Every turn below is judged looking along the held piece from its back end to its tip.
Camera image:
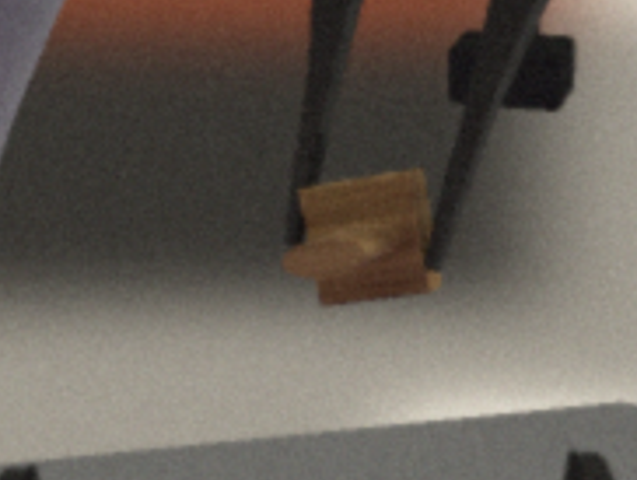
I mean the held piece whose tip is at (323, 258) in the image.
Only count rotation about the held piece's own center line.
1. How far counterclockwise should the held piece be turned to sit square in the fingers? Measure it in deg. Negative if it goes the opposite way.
16.2
